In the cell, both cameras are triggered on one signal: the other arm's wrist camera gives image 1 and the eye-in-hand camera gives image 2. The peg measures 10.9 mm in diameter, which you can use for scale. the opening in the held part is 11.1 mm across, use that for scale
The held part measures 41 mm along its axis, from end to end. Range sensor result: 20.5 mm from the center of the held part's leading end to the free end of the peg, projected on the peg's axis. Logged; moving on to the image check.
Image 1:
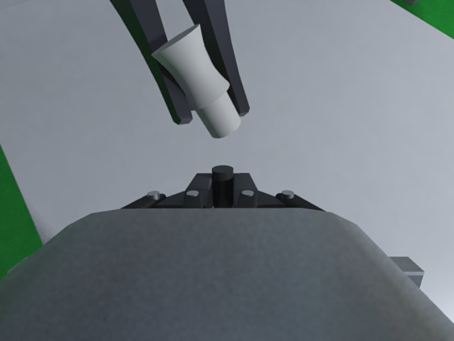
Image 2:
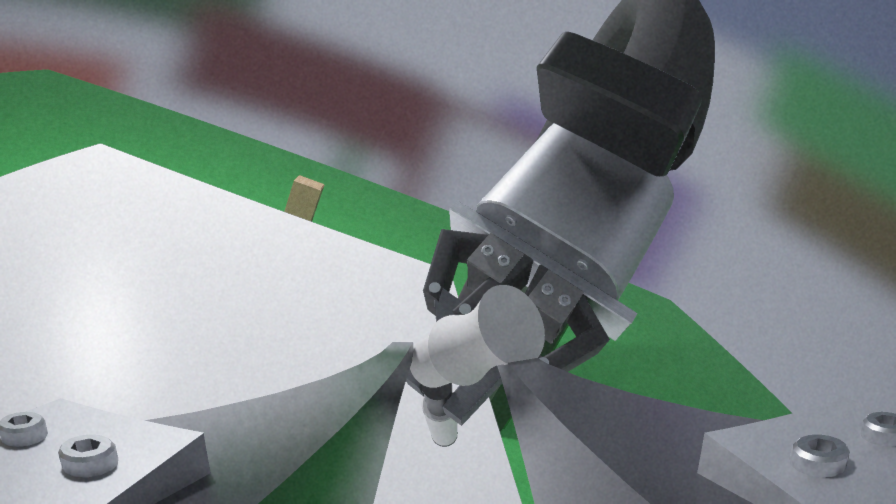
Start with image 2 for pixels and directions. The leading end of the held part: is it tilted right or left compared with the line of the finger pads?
Left
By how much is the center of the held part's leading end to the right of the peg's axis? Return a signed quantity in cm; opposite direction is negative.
-0.1
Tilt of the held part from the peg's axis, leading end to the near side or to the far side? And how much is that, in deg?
Far side, 9°
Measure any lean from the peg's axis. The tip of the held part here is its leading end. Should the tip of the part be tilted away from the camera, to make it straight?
No
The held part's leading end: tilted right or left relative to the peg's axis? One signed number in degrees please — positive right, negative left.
-31
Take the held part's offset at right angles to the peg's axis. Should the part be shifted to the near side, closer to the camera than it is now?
Yes
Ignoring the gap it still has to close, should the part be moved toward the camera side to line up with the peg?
Yes
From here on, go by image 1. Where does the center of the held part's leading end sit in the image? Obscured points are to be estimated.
(226, 127)
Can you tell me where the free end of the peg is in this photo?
(222, 168)
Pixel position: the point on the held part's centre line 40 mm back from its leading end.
(176, 41)
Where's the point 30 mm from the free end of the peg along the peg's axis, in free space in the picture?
(221, 106)
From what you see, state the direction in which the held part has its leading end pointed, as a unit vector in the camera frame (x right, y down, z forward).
[0.45, 0.68, 0.58]
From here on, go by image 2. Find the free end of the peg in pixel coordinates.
(437, 385)
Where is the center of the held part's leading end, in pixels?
(430, 363)
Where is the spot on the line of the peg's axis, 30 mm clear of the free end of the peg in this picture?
(432, 358)
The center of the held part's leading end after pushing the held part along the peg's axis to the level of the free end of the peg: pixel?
(433, 381)
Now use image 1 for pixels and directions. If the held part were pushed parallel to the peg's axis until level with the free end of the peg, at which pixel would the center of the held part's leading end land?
(226, 169)
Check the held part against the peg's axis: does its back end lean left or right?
Left
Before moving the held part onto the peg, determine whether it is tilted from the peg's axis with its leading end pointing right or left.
Right
